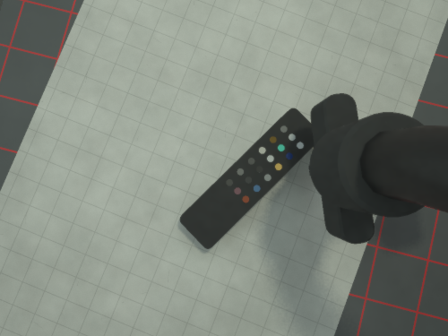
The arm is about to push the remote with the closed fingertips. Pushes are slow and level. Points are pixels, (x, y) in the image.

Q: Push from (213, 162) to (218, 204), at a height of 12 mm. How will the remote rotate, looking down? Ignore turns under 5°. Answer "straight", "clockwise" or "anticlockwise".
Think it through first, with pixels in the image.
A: In the image, it goes mostly down.
The center of mass is at (250, 177).
The push's line passes left of the center of mass.
Pushing down, left of the center of mass, turns it counterclockwise.
Answer: anticlockwise
